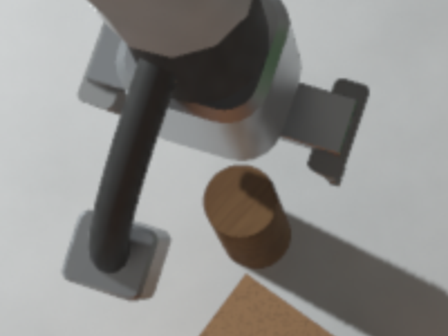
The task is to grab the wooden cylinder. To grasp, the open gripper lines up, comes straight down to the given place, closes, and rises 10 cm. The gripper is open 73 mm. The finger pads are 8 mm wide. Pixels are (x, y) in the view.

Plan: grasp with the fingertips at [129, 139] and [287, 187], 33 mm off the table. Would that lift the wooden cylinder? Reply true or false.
false
